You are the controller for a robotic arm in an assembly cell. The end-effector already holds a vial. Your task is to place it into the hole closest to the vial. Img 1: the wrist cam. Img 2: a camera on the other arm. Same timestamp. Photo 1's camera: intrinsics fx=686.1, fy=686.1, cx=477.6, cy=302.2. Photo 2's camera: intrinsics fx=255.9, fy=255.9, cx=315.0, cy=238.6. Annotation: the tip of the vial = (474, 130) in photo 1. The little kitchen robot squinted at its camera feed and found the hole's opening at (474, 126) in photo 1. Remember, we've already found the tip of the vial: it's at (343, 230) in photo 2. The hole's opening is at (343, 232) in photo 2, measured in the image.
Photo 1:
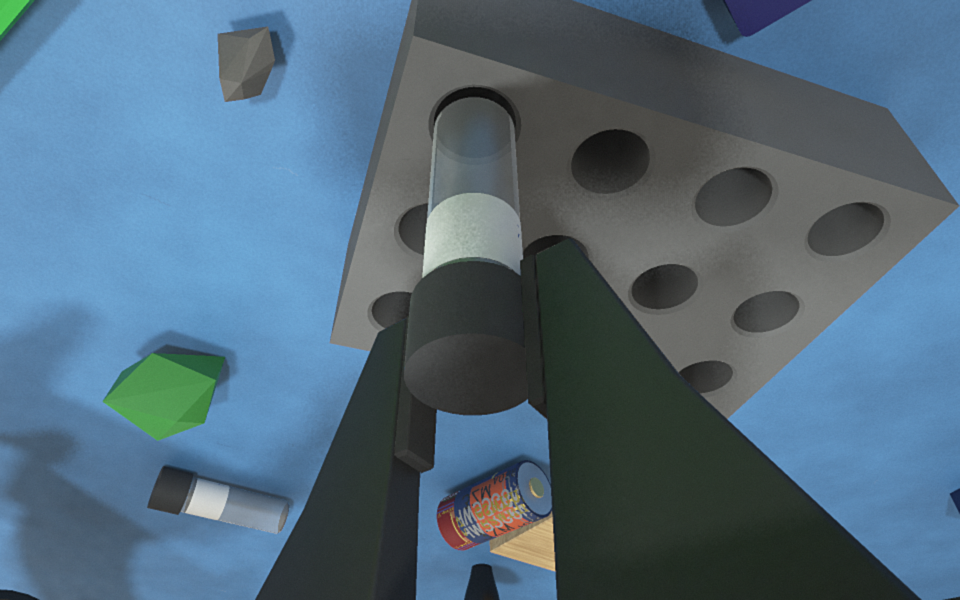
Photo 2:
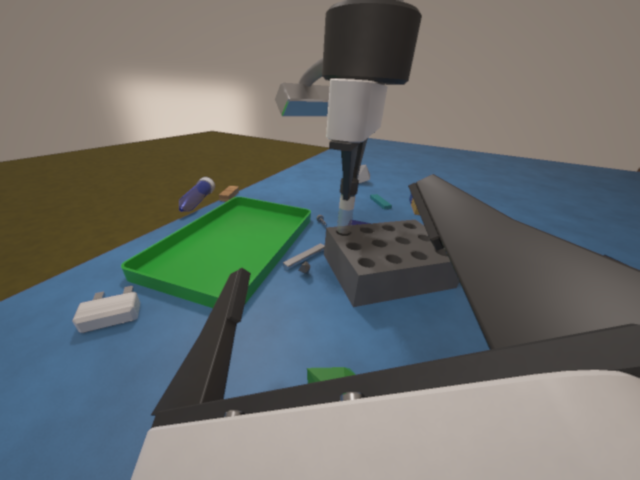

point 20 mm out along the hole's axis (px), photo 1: (474, 190)
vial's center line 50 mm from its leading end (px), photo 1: (473, 323)
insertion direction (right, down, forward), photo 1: [0.00, -0.74, 0.68]
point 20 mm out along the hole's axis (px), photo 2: (345, 216)
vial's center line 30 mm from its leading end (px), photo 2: (346, 206)
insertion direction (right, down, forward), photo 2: [-0.06, 0.86, 0.51]
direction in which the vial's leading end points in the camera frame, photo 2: [-0.06, 0.86, 0.51]
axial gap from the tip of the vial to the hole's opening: 1 mm
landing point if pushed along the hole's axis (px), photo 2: (343, 232)
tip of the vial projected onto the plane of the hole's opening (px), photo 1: (474, 126)
